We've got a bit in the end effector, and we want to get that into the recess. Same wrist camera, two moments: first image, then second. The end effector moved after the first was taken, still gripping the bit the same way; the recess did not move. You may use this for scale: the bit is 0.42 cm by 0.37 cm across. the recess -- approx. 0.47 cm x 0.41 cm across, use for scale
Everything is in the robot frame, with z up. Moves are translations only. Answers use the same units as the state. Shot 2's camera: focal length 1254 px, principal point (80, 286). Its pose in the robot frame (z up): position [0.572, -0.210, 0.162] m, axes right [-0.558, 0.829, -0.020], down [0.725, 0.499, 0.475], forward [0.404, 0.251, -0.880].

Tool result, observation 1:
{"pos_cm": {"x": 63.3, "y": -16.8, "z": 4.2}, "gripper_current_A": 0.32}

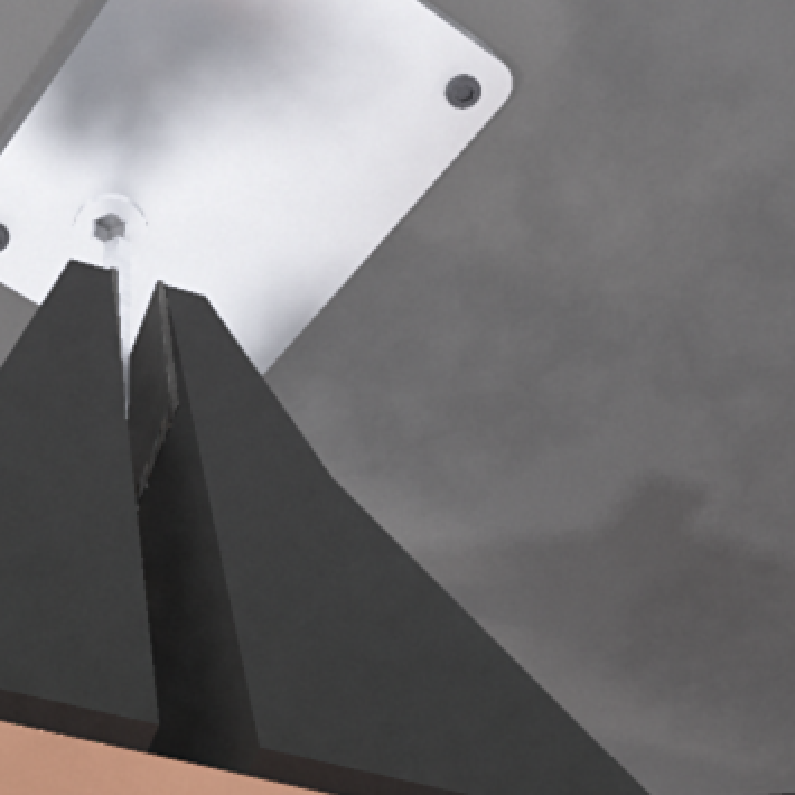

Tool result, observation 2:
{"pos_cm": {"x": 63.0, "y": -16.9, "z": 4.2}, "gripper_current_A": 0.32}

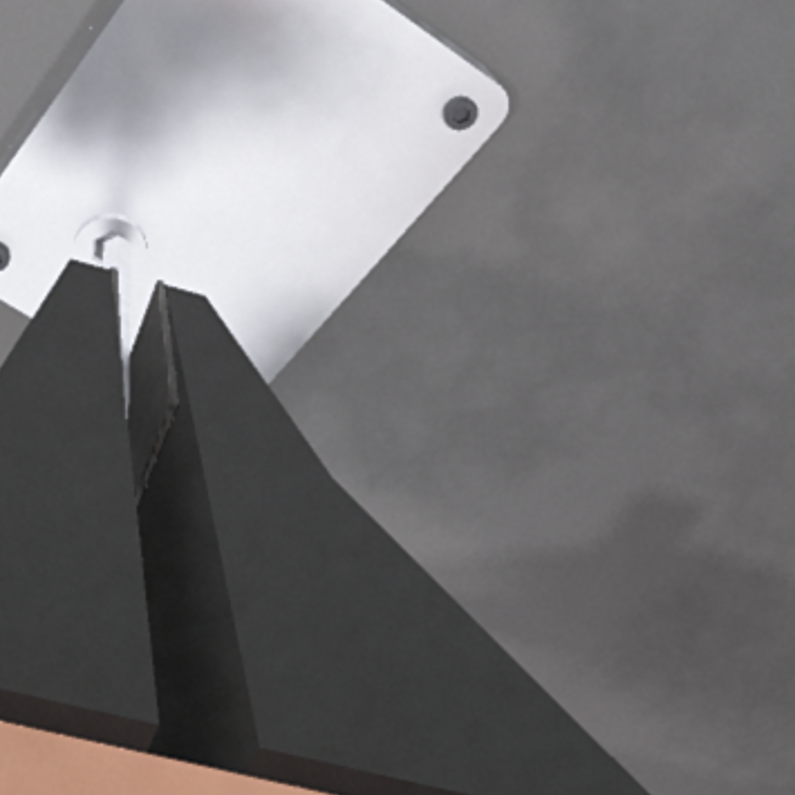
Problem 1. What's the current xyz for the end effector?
{"x": 63.0, "y": -16.9, "z": 4.2}

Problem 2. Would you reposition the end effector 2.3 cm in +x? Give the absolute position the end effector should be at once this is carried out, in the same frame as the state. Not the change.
{"x": 65.3, "y": -16.9, "z": 4.2}
